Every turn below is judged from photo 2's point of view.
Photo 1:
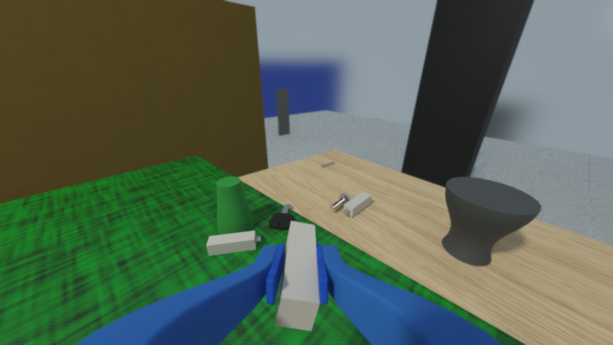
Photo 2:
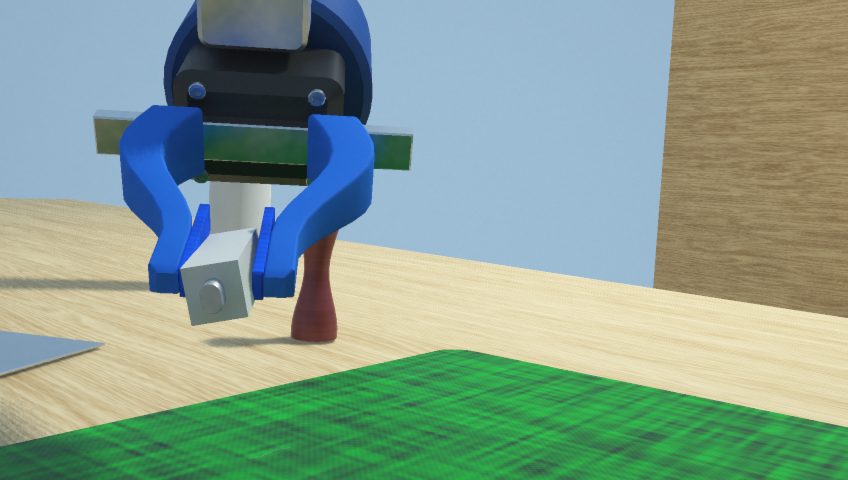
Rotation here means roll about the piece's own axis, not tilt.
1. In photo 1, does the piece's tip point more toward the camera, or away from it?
Away

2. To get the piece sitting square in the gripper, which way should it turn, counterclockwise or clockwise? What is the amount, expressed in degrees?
Clockwise, 11.7°
